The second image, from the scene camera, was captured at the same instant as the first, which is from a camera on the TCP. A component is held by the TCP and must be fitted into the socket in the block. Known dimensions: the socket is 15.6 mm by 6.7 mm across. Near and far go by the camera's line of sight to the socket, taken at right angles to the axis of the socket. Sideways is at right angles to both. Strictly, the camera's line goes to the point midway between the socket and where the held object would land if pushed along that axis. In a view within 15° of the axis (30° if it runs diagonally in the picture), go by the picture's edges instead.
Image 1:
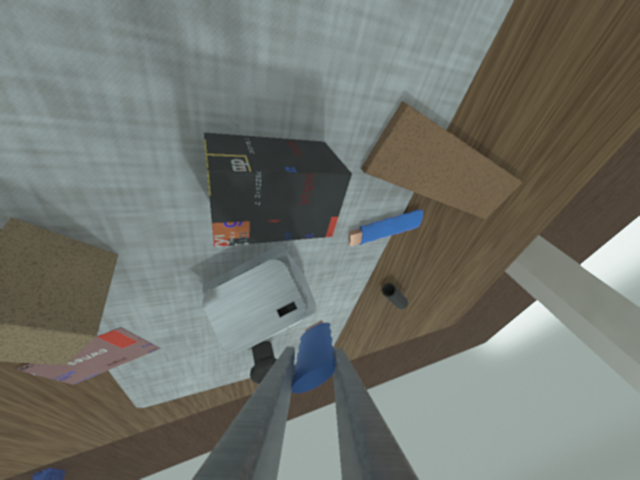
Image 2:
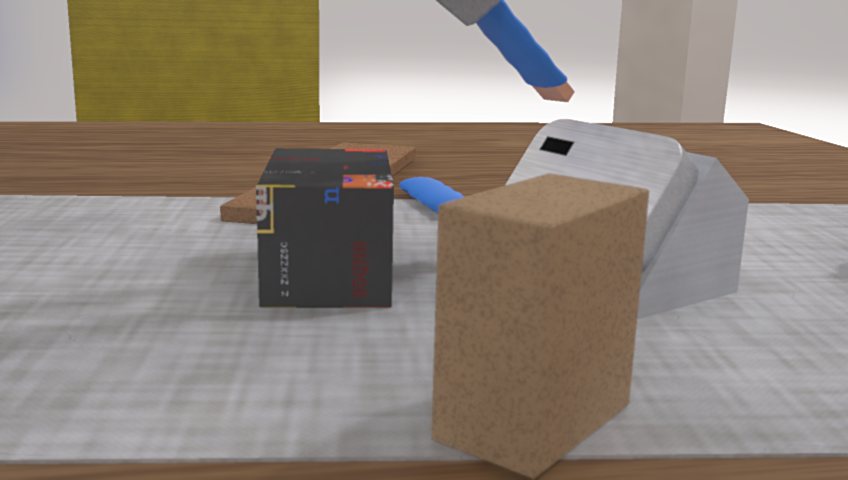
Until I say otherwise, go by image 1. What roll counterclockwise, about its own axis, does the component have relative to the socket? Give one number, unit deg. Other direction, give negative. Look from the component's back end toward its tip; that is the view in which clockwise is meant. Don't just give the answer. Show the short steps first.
Across its tip, its midline runs from (307, 331) to (323, 322)
Matched to the socket, that would run from (307, 331) to (323, 323)
So it's rolled about 2° counterclockwise
Answer: 2

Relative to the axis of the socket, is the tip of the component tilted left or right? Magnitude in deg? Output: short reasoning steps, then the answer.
Tip at (315, 327)
50 mm back along its center line: (314, 355)
If it were straight, that would be at (311, 352)
The difference has a component of 3.8 px right
At about 1.77 px/mm, that's 3.8 / 1.77 = 2.1 mm
Its back end leans asin(2.1 / 50) = 2° that way, so its tip points left
Answer: left, 2°

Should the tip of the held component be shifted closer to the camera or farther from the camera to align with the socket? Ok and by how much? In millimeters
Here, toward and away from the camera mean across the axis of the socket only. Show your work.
Image 1: tip at (315, 327), socket at (286, 309)
Image 2: tip at (559, 96), socket at (556, 145)
Let g be the gap along the axis, d the offset away from image 1's camera, and s the offset to the right in image 1
s ≈ 25.5 mm
In image 1 it looks -2.4 mm out along the axis: 0.26 g + 0.94 d - 0.23 s = -2.4
In image 2 it looks 13.7 mm out along the axis: 0.77 g - 0.29 d + 0.57 s = 13.7
Solving: g = 0.3 mm, d = 3.6 mm
Answer: closer, 3.6 mm

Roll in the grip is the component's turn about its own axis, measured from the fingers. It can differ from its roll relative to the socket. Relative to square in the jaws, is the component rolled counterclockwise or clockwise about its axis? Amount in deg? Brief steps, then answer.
Across its tip, its midline runs from (307, 331) to (323, 322)
Square in the fingers, that would run from (306, 326) to (324, 327)
So it's rolled about 30° counterclockwise
Answer: counterclockwise, 30°

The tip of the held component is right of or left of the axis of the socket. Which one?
right
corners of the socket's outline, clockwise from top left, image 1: (275, 310), (293, 300), (297, 308), (279, 318)
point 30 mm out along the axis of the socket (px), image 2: (513, 101)
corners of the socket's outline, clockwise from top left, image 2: (547, 136), (574, 141), (566, 156), (538, 149)
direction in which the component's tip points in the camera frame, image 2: [0.61, 0.52, 0.59]
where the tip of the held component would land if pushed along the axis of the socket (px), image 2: (559, 96)
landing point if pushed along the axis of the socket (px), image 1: (315, 327)

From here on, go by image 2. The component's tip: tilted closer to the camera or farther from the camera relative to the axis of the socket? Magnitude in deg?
closer, 2°
